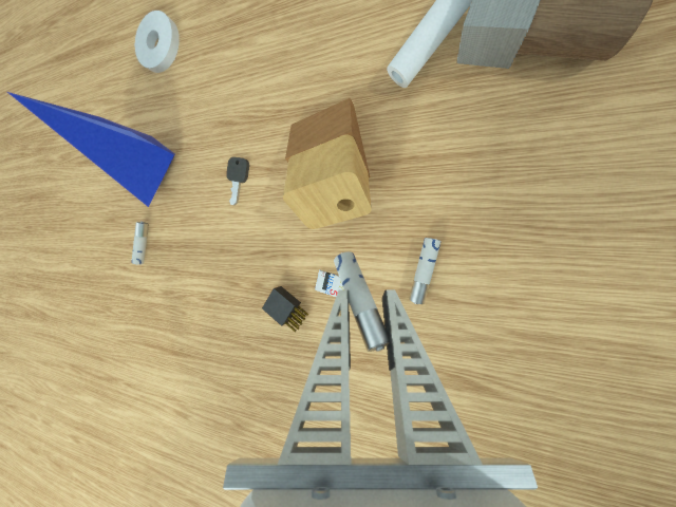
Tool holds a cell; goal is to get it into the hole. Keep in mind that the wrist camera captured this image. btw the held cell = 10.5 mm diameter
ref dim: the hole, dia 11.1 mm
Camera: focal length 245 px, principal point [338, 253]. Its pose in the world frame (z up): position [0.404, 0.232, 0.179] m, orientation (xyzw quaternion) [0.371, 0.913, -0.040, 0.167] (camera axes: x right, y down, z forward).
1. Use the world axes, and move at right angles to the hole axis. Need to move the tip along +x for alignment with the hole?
yes
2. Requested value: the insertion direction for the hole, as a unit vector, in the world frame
[-0.44, -0.72, -0.54]
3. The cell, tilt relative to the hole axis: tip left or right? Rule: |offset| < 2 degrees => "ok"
left
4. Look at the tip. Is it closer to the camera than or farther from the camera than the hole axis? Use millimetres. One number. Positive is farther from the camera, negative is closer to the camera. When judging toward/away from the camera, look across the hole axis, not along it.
-12.0
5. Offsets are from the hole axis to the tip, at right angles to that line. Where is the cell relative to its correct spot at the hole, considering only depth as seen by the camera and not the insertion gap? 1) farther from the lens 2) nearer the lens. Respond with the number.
2
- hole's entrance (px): [345, 205]
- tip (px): [343, 257]
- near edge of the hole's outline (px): [345, 198]
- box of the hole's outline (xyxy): [337, 198, 354, 211]
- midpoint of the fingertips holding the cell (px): [365, 294]
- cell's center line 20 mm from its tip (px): [358, 293]
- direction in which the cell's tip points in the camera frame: [-0.31, -0.80, 0.51]
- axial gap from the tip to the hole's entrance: 45.7 mm
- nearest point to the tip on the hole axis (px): [347, 269]
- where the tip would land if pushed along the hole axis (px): [342, 191]
